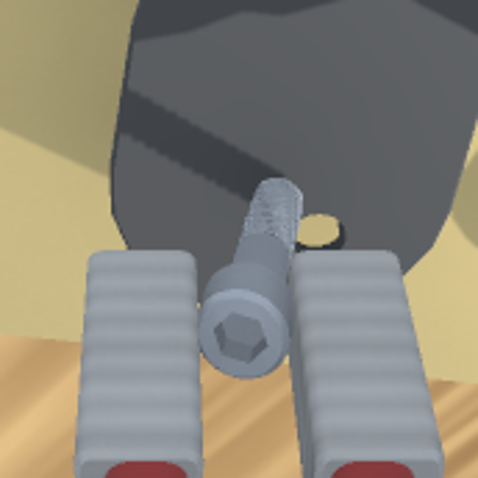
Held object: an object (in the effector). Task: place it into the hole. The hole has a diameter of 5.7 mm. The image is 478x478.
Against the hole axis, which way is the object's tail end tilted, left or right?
left
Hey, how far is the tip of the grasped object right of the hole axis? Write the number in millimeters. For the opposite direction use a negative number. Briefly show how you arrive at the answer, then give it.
Leading end at [279, 200], hole at [317, 236]
Gap along the axis ≈ 0.9 mm
Pushed straight in, it lands at [278, 194]
Its miss has a component of 33.2 px left
Scale that way ≈ 10.13 px/mm
Offset = 33.2 / 10.13 = 3.3 mm
Answer: -3.3
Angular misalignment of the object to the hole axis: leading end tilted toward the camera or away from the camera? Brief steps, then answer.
Leading end at [279, 200]
20 mm back along its center line: [248, 308]
If it were straight, that would be at [299, 362]
The difference has a component of 49.5 px toward the camera
At about 9.03 px/mm, that's 49.5 / 9.03 = 5.5 mm
Its tail end leans asin(5.5 / 20) = 16° that way, so its leading end points away from the camera
Answer: away
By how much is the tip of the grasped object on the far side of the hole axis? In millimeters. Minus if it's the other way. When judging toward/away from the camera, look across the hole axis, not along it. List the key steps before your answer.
Leading end at [279, 200], hole at [317, 236]
Gap along the axis ≈ 0.9 mm
Pushed straight in, it lands at [278, 194]
Its miss has a component of 47.3 px toward the camera
Scale that way ≈ 7.95 px/mm
Offset = 47.3 / 7.95 = 5.9 mm
Answer: -5.9
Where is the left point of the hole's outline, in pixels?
[289, 240]
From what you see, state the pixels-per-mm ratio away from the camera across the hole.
7.8
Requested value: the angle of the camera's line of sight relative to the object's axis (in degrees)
27°
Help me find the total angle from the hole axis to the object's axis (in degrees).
19°
